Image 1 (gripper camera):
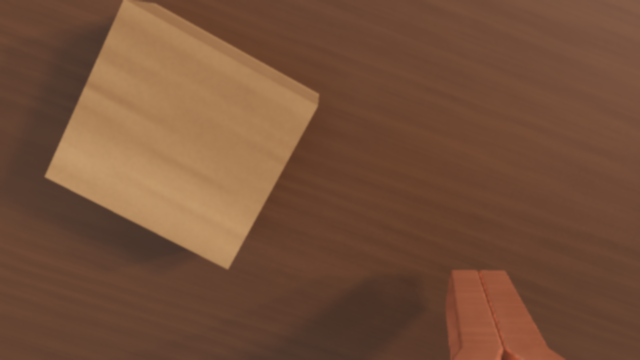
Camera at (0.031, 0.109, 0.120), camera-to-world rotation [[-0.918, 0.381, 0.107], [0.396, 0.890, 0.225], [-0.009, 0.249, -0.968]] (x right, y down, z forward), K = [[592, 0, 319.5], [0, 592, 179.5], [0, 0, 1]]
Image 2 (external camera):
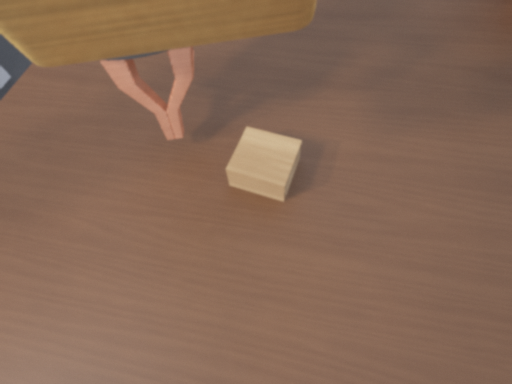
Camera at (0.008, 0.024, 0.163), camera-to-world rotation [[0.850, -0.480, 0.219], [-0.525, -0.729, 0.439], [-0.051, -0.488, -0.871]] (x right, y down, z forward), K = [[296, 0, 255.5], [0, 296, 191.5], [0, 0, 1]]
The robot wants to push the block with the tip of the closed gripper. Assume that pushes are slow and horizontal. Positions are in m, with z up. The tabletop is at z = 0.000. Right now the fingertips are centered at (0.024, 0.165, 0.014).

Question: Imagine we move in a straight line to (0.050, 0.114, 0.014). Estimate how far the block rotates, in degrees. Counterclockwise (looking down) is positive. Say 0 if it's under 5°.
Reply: 30

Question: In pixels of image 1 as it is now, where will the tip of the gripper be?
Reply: (242, 98)

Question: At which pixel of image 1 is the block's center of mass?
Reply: (190, 132)
